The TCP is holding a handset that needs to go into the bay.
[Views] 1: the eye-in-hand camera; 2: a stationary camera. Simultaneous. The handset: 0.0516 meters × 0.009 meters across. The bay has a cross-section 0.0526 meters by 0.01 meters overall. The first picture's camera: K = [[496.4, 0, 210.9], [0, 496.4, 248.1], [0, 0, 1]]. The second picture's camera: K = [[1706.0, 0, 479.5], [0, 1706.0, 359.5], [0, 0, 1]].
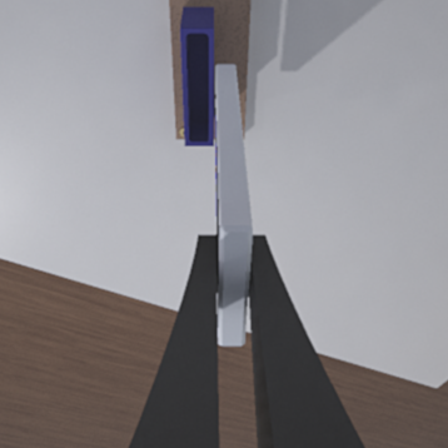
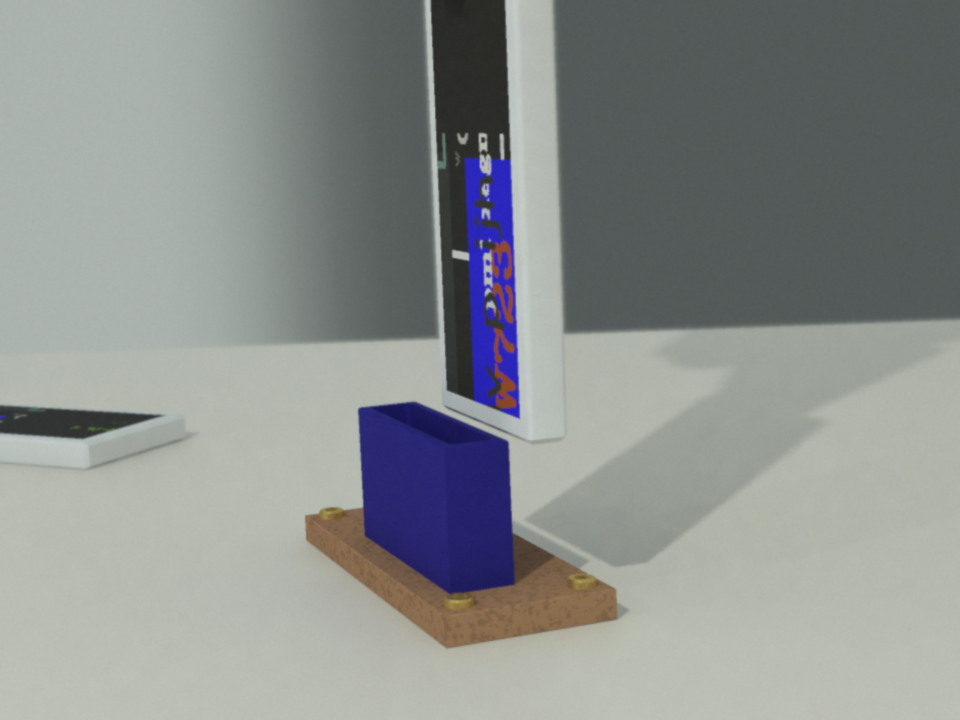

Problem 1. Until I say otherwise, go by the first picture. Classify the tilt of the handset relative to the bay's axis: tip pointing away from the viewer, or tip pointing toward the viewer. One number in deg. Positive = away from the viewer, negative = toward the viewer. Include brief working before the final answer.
If it were straight, the handset would be seen about 26° from end-on
It's seen about 26° from end-on
Its back end leans 26 - 26 = 0°
=> 0

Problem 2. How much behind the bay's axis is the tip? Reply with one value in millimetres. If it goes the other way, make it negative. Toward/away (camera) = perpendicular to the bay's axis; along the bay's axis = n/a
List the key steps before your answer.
The first picture: tip at (224, 116), bay at (198, 91)
The second picture: tip at (501, 424), bay at (428, 422)
Let g be the gap along the axis, d the offset away from the first picture's camera, and s the offset to the right in the first picture
s ≈ 12.6 mm
In the first picture it looks 10.6 mm out along the axis: 0.4 g + 0.92 d - 0.06 s = 10.6
In the second picture it looks -1.1 mm out along the axis: 0.98 g - 0.17 d + 0.06 s = -1.1
Solving: g = 0.2 mm, d = 12.2 mm
=> +12.2

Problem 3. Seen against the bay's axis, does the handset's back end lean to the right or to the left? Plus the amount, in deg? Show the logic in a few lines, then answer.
Tip at (224, 116)
50 mm back along its center line: (227, 172)
If it were straight, that would be at (227, 172)
The difference has a component of 0.3 px to the right
At about 2.45 px/mm, that's 0.3 / 2.45 = 0.1 mm
Its back end leans asin(0.1 / 50) = 0° that way
=> 0 degrees
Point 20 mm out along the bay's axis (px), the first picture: (197, 110)
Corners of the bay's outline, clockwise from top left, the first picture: (185, 33), (208, 33), (209, 142), (189, 142)
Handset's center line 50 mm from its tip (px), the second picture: (492, 198)
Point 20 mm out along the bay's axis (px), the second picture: (424, 335)
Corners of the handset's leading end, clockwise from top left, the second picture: (447, 408), (473, 406), (561, 441), (532, 444)
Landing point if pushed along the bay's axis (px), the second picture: (501, 425)
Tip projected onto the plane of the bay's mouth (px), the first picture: (224, 116)

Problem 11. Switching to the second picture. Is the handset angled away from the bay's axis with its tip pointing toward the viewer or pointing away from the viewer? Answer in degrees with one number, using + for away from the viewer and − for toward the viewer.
0

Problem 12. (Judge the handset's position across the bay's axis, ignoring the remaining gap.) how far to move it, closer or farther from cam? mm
farther, 6.8 mm

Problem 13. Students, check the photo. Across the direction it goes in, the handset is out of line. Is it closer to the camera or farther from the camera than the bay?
Closer
